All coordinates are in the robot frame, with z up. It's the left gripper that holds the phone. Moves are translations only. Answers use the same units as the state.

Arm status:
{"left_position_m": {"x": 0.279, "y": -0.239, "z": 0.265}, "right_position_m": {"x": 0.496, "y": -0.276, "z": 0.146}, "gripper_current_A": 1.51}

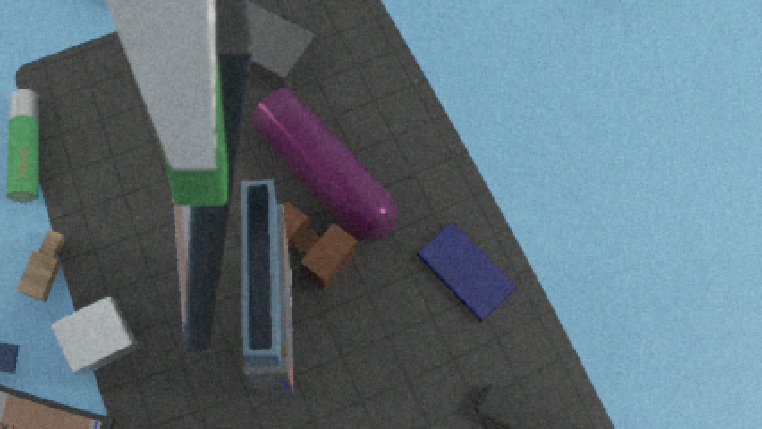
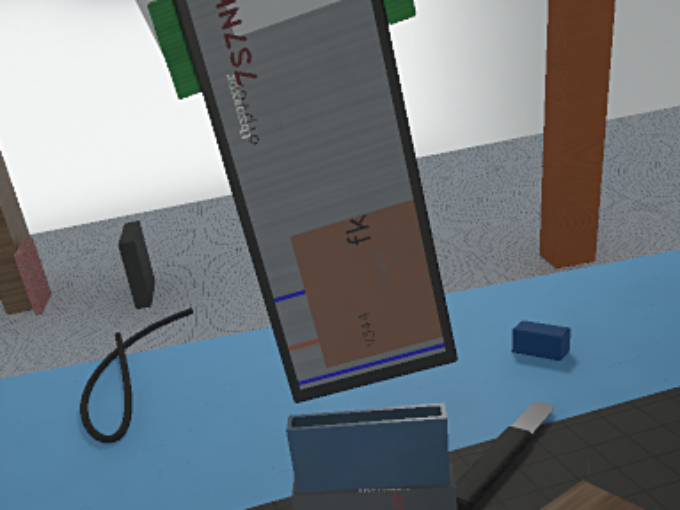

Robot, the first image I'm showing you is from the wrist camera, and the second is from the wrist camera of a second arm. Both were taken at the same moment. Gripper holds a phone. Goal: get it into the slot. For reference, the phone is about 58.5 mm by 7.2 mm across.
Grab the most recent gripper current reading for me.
1.51 A

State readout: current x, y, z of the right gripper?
{"x": 0.496, "y": -0.276, "z": 0.146}

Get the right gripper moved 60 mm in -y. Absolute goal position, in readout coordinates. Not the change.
{"x": 0.496, "y": -0.336, "z": 0.146}
